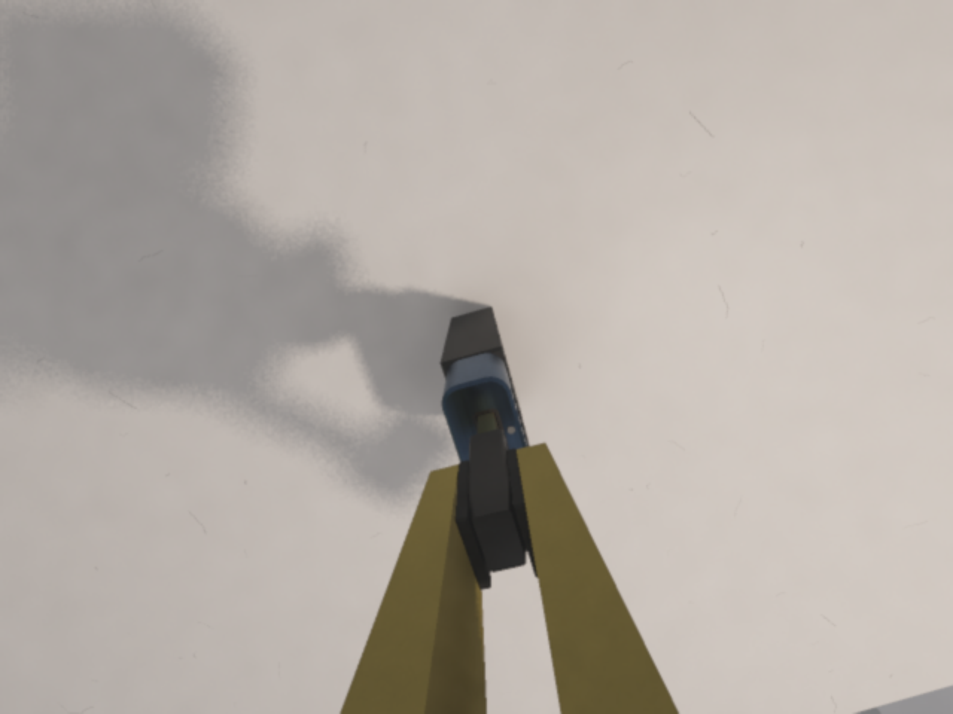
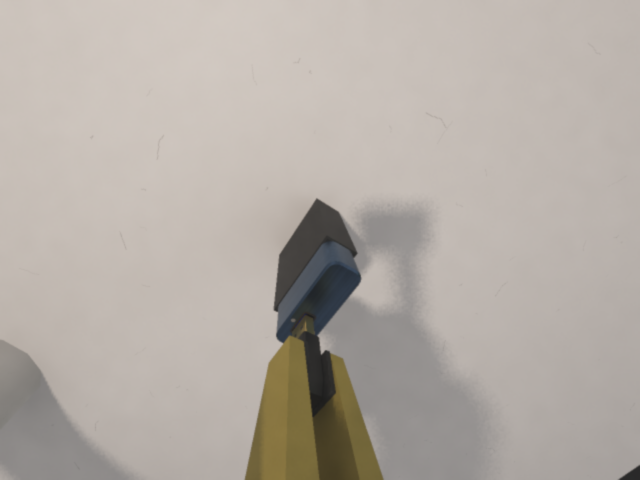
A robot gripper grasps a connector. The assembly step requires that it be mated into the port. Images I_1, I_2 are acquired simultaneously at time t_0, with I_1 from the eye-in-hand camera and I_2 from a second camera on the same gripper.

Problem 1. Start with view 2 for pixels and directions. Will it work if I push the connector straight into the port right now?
Yes. It's lined up and straight, so push it straight in.
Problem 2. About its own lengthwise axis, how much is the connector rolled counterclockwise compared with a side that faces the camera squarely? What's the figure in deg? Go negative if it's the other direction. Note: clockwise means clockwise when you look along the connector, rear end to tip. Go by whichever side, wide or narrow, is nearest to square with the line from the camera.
-34
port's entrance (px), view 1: (491, 434)
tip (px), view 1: (491, 433)
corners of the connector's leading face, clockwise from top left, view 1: (477, 415), (493, 411), (505, 450), (489, 454)
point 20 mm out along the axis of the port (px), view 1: (494, 477)
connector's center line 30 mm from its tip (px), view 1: (497, 505)
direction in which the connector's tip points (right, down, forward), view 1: [0.00, -0.30, 0.95]
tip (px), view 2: (302, 325)
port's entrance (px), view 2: (303, 324)
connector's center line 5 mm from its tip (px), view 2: (302, 332)
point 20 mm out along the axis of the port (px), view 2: (304, 357)
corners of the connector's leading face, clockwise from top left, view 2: (305, 314), (313, 318), (299, 335), (291, 331)
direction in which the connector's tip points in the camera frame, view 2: [-0.08, -0.42, 0.90]
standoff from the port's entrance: 0 mm
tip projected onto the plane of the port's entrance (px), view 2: (302, 324)
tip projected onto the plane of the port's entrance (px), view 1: (491, 433)
